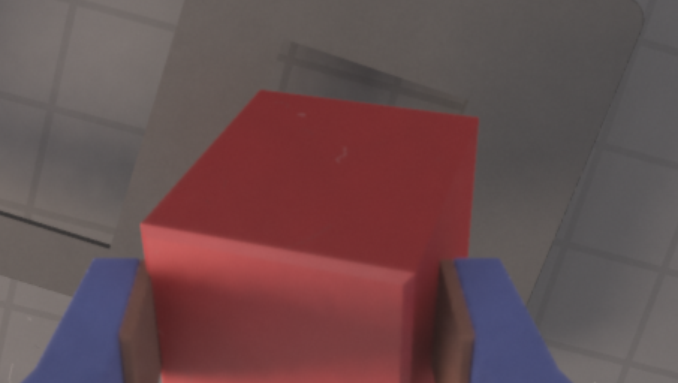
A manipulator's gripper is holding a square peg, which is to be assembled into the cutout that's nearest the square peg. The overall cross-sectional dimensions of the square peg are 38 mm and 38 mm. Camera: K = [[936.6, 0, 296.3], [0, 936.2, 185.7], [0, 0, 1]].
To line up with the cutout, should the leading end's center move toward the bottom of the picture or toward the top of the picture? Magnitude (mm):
0.8 mm up
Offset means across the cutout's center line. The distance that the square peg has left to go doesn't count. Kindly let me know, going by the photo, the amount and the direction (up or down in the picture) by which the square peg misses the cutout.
Down, 0.8 mm
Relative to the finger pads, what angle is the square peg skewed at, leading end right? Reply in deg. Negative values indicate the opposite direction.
20
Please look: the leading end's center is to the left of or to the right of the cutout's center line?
right
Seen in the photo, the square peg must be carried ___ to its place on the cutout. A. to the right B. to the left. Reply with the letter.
B
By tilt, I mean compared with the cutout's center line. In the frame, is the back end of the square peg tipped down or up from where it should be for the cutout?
down
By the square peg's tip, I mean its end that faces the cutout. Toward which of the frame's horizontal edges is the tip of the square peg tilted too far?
Toward the top edge
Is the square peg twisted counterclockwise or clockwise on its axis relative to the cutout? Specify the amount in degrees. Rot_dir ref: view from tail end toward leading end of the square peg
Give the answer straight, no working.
17° counterclockwise
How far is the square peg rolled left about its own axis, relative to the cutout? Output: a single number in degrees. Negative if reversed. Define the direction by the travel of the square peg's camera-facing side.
17
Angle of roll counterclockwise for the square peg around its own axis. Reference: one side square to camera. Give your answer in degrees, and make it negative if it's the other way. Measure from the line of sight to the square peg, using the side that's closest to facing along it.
24
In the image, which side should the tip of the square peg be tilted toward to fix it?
Left
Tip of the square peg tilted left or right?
Right
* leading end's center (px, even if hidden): (366, 195)
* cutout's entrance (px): (344, 160)
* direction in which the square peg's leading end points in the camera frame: [0.34, -0.49, 0.80]
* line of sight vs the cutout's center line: 13°
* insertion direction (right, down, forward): [-0.01, -0.24, 0.97]
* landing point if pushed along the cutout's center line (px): (356, 164)
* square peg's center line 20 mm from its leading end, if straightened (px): (376, 227)
